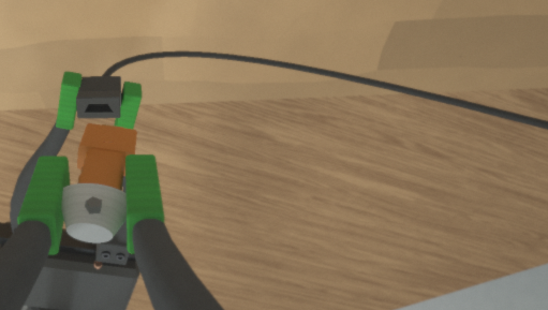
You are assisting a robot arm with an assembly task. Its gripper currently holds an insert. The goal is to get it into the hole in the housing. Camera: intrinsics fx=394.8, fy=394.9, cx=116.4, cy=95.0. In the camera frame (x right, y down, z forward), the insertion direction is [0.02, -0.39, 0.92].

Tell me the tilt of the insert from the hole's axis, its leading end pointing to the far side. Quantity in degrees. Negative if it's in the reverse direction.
-1
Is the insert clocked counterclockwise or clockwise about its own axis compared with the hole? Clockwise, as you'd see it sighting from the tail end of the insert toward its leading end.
Clockwise
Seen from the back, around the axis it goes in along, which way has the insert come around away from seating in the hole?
Clockwise
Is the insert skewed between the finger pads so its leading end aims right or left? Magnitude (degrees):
5 deg right
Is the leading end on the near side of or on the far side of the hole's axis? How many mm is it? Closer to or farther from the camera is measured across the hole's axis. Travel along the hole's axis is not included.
6.3 mm to the near side
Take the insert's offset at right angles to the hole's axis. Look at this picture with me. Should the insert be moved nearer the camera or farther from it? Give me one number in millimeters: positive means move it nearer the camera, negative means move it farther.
-6.3 mm
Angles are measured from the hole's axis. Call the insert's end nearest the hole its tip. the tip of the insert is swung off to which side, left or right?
right
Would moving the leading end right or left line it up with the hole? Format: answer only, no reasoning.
Left
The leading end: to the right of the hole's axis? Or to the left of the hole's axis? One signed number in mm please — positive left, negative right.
-5.9
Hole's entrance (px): [98, 108]
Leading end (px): [112, 129]
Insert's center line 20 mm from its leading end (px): [105, 163]
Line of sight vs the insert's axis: 29 deg
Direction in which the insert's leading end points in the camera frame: [0.10, -0.39, 0.91]
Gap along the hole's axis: 28.2 mm
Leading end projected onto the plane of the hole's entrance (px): [114, 95]
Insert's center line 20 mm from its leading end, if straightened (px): [110, 163]
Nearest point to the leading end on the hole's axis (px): [92, 144]
